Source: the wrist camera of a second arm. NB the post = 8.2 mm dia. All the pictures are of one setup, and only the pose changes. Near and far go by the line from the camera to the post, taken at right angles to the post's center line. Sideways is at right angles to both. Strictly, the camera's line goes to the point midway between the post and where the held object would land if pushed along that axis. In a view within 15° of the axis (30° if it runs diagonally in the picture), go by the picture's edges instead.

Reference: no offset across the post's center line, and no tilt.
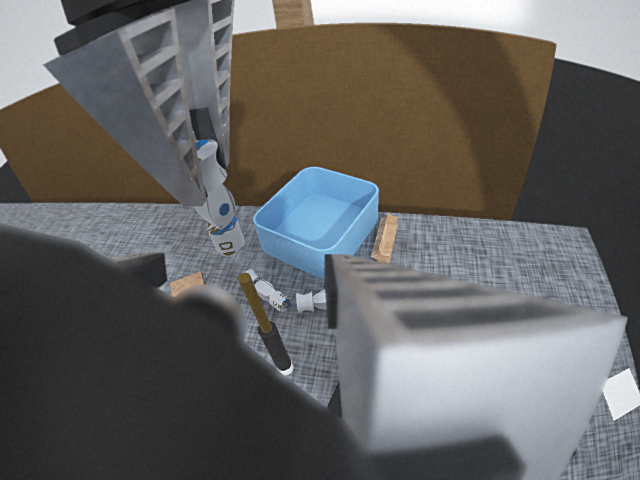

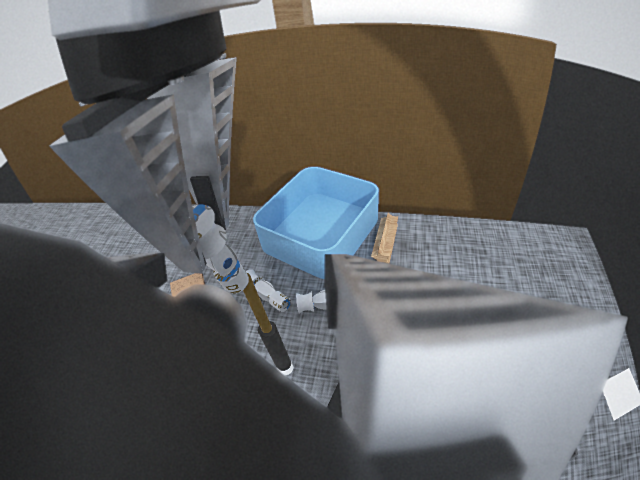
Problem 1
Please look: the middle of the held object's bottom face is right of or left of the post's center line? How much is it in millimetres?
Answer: 5.6 mm left

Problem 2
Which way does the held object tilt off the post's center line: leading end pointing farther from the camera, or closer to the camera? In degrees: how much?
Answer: 8° farther

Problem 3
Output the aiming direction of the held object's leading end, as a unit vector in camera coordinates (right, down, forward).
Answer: [0.14, 0.55, 0.82]

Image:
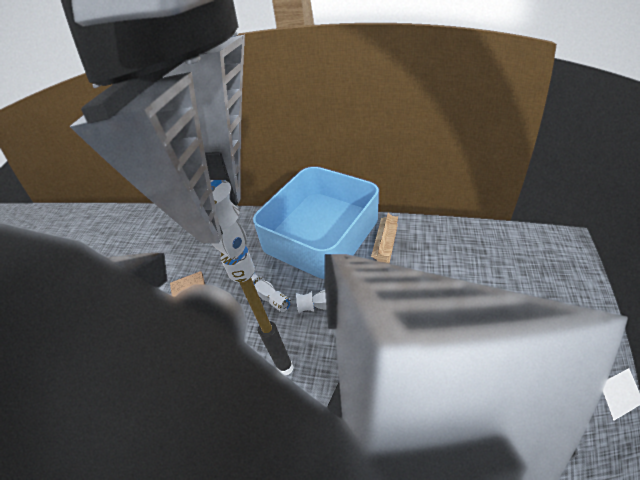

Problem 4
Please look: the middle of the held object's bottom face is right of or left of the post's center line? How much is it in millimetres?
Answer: 0.0 mm

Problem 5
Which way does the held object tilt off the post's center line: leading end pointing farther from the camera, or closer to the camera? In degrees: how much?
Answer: 0°

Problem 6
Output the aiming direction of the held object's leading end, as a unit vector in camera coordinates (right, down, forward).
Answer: [0.11, 0.69, 0.71]

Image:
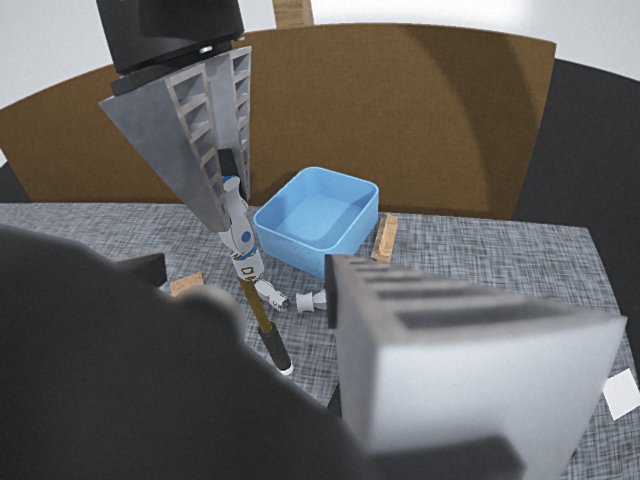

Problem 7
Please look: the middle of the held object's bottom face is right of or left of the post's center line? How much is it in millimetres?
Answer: 5.6 mm right

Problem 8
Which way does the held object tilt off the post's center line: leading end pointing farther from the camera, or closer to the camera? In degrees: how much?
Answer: 9° closer

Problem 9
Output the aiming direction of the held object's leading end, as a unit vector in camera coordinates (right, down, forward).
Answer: [0.17, 0.79, 0.59]
